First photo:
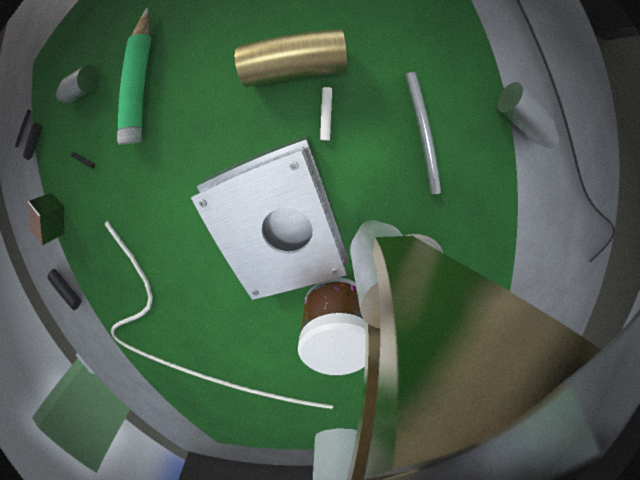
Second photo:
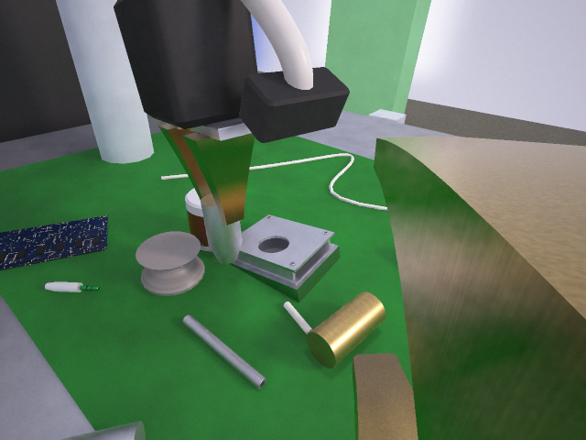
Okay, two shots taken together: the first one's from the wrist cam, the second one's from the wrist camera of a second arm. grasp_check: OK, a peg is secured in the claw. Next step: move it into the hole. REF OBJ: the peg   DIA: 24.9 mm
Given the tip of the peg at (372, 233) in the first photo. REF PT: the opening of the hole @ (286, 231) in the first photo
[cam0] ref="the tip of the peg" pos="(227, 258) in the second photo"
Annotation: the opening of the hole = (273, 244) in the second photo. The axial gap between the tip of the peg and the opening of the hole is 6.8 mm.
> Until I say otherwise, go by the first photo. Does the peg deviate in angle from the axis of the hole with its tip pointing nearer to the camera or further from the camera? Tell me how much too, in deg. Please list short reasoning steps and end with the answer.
Tip at (372, 233)
10 mm back along its center line: (375, 243)
If it were straight, that would be at (376, 243)
The difference has a component of 0.6 px nearer to the camera
At about 1.86 px/mm, that's 0.6 / 1.86 = 0.3 mm
Its tail end leans asin(0.3 / 10) = 2° that way, so its tip points further from the camera
Answer: further, 2 degrees

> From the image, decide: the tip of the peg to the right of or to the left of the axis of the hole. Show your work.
Tip at (372, 233), hole at (286, 231)
Gap along the axis ≈ 6.8 mm
Pushed straight in, it lands at (369, 227)
Its miss has a component of 83.3 px to the right
Scale that way ≈ 1.94 px/mm
Offset = 83.3 / 1.94 = 42.9 mm
Answer: right
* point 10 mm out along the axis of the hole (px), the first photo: (284, 241)
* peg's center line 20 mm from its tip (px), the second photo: (224, 236)
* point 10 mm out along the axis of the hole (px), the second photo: (272, 233)
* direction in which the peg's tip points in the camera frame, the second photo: [0.03, 0.88, 0.48]
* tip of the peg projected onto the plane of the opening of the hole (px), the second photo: (229, 265)

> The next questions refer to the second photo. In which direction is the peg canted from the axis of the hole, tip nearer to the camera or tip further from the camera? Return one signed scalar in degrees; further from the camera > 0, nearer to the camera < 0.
1
